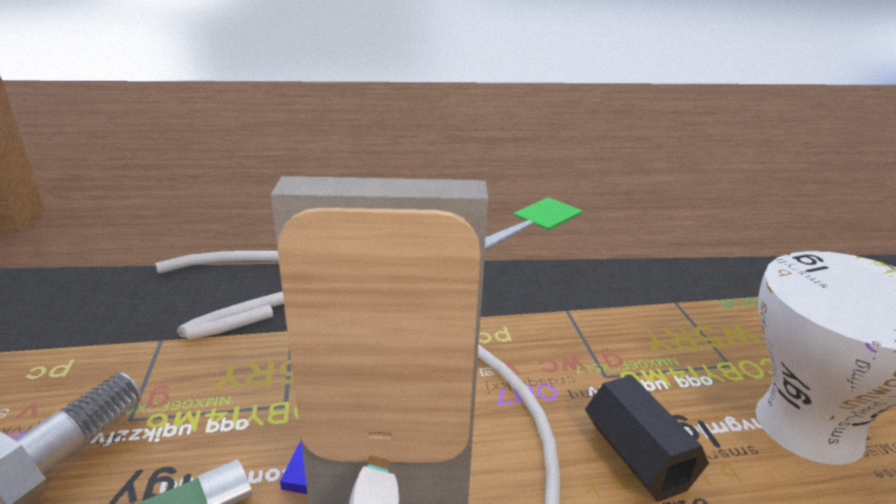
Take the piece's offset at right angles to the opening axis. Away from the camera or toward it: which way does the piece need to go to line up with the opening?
toward
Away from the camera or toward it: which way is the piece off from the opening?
away
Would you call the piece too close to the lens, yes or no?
No
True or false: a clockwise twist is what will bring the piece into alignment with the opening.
False
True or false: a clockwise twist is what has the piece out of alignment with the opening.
True
